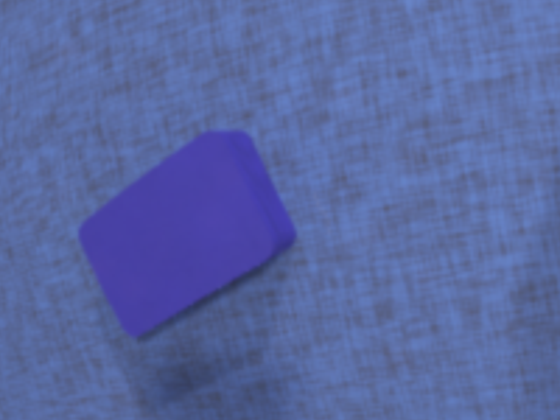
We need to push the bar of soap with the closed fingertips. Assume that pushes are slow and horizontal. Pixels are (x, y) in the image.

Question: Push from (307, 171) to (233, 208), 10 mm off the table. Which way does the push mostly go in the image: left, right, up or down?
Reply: left

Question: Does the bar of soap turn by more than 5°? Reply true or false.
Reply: false
